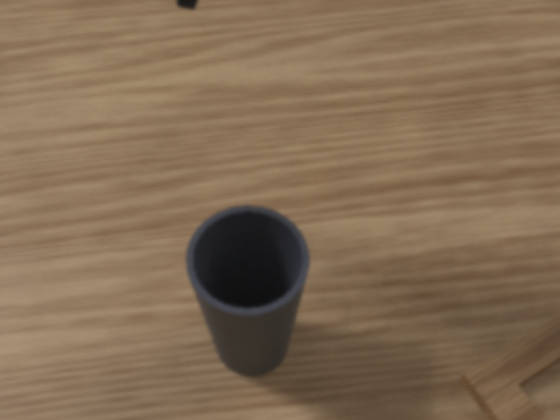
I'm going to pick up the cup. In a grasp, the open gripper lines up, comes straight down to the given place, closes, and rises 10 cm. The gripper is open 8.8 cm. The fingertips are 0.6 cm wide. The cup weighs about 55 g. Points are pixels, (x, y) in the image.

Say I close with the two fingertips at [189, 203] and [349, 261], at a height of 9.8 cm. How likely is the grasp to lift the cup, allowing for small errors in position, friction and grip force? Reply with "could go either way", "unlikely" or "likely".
could go either way
